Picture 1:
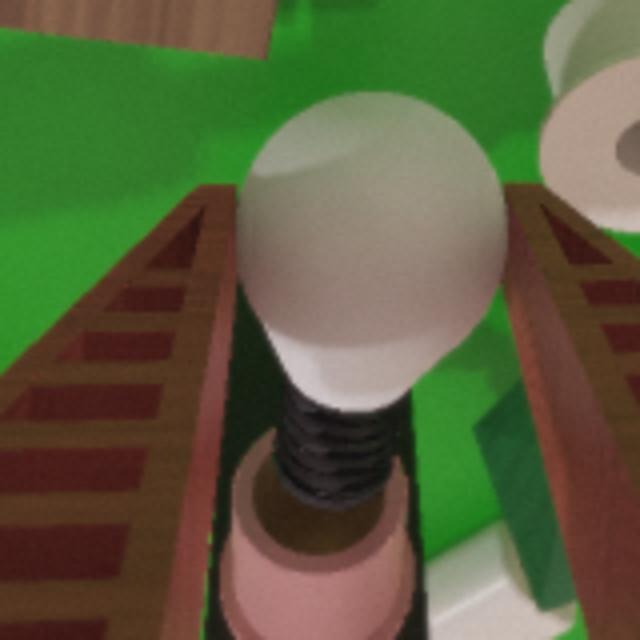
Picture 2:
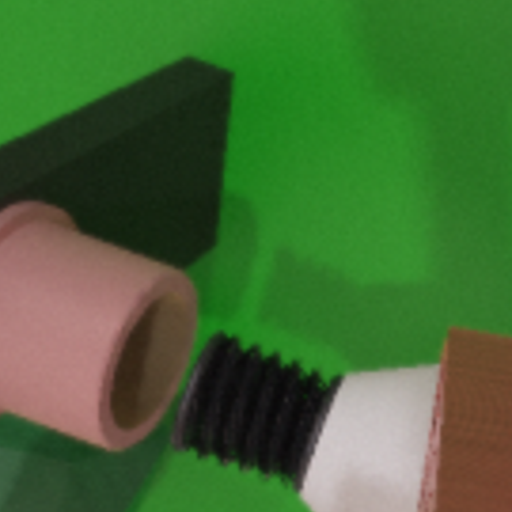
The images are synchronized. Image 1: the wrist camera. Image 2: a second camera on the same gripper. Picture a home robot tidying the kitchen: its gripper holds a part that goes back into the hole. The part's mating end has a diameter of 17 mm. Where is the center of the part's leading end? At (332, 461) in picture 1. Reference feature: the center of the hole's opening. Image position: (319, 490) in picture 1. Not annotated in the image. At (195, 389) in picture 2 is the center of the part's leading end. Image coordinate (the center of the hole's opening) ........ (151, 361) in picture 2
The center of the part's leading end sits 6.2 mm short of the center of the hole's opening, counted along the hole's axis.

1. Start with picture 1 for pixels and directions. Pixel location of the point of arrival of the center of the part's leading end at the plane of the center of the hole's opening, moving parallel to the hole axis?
(331, 490)
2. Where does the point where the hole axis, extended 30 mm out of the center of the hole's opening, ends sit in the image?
(323, 341)
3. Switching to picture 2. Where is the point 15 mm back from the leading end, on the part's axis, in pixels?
(309, 430)
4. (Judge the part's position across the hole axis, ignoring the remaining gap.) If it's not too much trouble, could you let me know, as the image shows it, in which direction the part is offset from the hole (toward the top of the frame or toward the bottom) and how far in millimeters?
Toward the bottom of the frame, 1.3 mm
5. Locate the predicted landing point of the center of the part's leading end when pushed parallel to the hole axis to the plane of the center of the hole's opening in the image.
(150, 372)
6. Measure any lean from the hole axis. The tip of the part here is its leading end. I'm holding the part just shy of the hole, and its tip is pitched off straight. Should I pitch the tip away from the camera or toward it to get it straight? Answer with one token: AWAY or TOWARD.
AWAY
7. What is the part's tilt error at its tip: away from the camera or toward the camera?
The tip is off by 11° toward the camera.
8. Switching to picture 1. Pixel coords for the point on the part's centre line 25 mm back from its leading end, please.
(357, 311)
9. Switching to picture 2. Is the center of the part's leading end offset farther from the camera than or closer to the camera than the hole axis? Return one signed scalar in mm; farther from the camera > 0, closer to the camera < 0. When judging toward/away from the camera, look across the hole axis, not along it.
+0.9
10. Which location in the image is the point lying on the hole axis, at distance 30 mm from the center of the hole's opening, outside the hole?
(372, 444)
